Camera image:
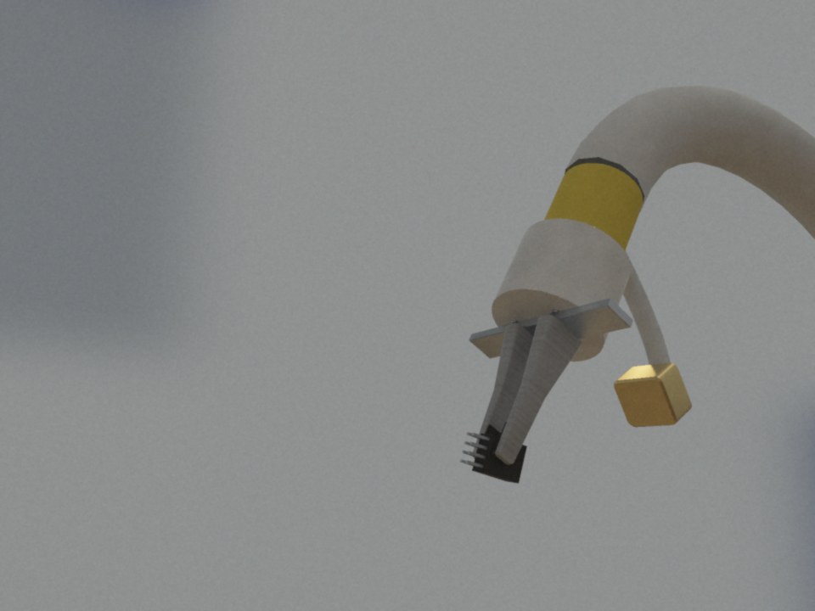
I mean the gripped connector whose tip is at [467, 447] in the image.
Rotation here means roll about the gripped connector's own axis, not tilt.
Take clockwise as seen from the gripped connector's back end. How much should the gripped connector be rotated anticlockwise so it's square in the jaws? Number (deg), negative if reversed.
-9
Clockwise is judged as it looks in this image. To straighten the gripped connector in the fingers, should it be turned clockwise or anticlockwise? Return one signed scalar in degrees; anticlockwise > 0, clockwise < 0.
9
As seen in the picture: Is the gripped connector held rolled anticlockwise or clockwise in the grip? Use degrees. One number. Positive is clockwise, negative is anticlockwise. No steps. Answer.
9
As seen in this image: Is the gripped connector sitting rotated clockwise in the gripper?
Yes
